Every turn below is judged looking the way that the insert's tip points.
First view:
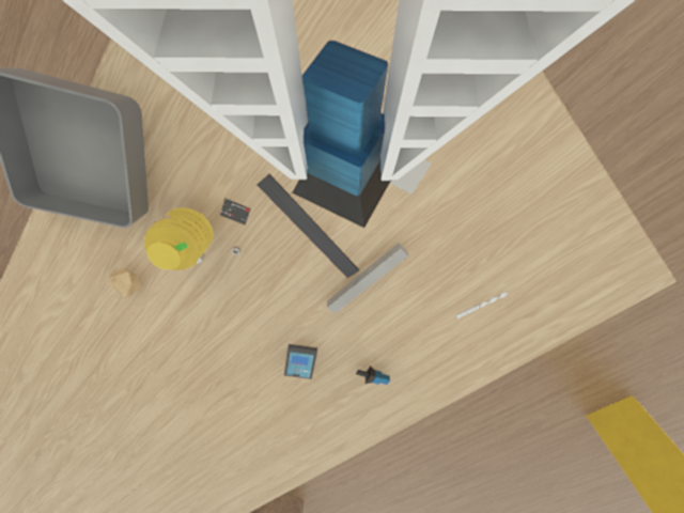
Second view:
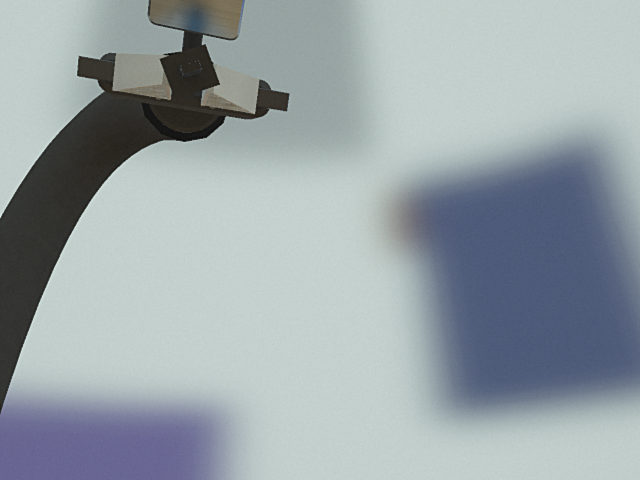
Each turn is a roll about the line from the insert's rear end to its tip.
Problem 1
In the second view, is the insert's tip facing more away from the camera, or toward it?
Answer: Toward
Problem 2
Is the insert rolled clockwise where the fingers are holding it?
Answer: Yes
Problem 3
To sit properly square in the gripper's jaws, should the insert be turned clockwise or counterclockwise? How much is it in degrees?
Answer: 27.7 degrees counterclockwise
